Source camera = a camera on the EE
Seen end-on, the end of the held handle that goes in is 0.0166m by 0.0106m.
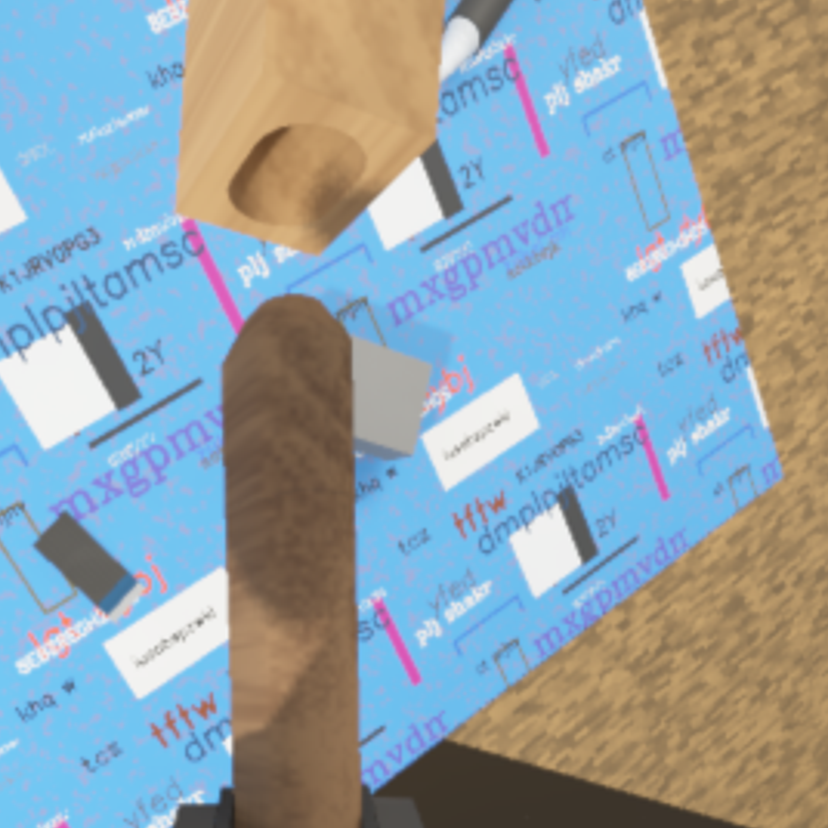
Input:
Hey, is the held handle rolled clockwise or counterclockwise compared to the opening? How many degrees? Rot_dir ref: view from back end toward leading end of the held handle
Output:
0.1° counterclockwise

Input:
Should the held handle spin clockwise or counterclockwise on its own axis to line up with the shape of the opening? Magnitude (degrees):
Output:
0.1° clockwise

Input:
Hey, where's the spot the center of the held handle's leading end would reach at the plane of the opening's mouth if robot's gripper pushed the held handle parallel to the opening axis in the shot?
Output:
(293, 154)

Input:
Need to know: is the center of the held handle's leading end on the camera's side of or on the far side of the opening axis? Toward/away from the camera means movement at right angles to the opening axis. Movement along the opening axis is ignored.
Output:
Camera's side

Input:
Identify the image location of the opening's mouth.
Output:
(294, 179)

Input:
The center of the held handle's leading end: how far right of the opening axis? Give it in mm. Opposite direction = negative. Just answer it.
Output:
-0.3

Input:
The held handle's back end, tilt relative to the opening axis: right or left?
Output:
Right

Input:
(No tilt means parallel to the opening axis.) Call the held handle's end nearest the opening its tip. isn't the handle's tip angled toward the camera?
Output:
yes

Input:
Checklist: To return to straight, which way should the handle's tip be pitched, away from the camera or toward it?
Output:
The tip should be pitched 2.7° away from the camera.

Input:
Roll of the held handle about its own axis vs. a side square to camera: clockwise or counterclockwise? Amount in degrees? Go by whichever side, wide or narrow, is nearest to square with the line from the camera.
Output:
25.9° clockwise

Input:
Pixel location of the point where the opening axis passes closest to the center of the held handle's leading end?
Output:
(285, 333)

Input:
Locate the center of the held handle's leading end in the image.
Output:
(283, 315)
